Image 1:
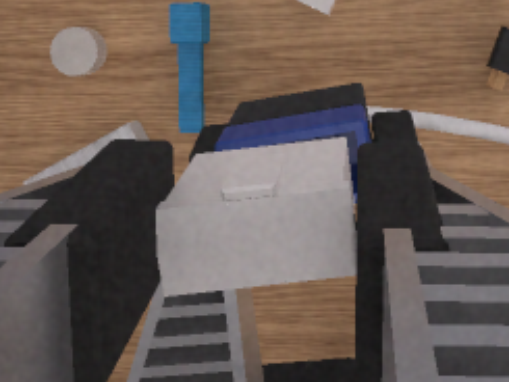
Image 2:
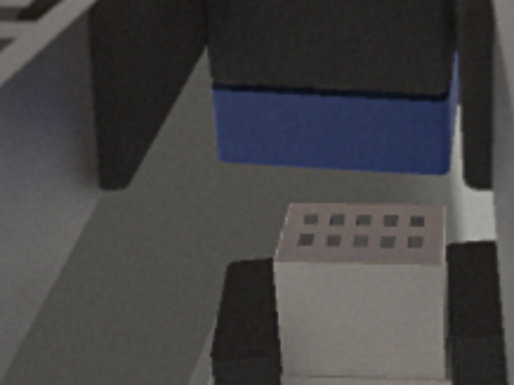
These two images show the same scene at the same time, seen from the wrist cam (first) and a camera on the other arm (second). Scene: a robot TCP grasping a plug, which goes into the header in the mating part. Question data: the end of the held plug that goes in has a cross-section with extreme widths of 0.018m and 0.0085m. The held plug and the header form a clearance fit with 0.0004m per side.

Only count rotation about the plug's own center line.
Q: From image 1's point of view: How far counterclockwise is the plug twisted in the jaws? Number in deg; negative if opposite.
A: 8
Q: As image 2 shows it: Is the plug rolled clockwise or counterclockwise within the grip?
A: Clockwise
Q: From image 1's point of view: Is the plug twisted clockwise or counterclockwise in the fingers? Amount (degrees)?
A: Counterclockwise, 8°
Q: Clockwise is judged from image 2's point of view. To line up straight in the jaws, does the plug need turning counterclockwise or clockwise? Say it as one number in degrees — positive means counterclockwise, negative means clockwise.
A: 8
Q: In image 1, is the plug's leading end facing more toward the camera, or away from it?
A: Away
